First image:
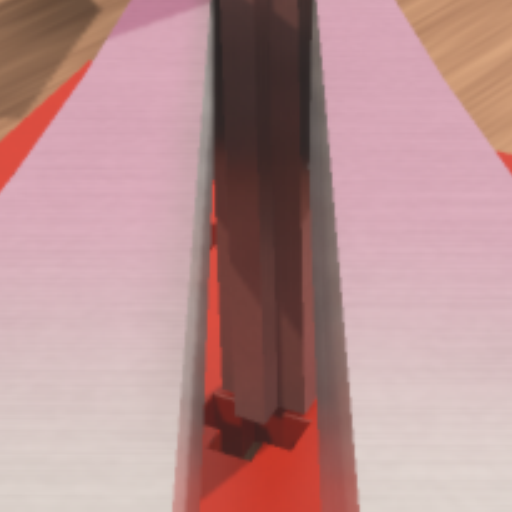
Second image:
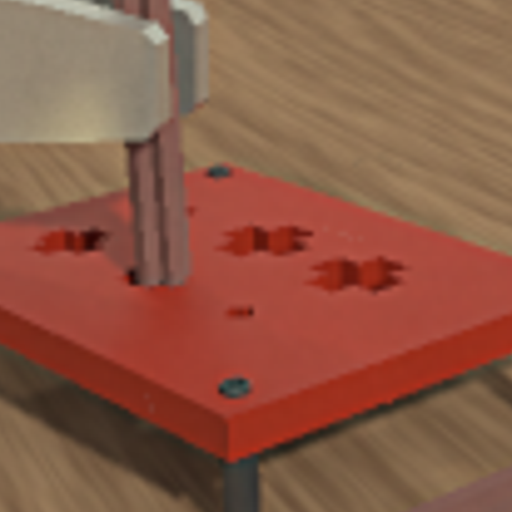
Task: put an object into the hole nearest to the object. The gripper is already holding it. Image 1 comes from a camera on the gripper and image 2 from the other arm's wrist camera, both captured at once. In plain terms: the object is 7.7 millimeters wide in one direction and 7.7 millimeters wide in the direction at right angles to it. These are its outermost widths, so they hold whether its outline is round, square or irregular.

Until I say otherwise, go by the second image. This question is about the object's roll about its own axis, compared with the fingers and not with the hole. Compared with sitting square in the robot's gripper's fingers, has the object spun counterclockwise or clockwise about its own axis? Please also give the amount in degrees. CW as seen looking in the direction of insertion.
Clockwise, 26°
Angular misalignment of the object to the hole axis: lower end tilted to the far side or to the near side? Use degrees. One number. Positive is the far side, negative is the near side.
-1
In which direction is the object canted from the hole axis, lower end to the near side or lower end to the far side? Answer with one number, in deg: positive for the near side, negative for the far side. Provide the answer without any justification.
1
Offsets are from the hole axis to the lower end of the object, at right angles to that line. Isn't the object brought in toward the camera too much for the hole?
Yes
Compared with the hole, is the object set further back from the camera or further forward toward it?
Further forward
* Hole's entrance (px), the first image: [252, 421]
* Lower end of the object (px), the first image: [270, 393]
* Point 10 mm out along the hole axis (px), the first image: [250, 321]
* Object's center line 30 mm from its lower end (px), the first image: [262, 86]
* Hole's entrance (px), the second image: [150, 275]
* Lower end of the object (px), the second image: [164, 279]
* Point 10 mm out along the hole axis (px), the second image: [146, 211]
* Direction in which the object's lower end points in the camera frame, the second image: [0.05, 0.95, 0.30]
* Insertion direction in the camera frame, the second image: [0.03, 0.95, 0.31]
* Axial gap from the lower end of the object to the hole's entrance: 0 mm
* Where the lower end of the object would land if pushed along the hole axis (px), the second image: [164, 281]
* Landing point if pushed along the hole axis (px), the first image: [270, 395]
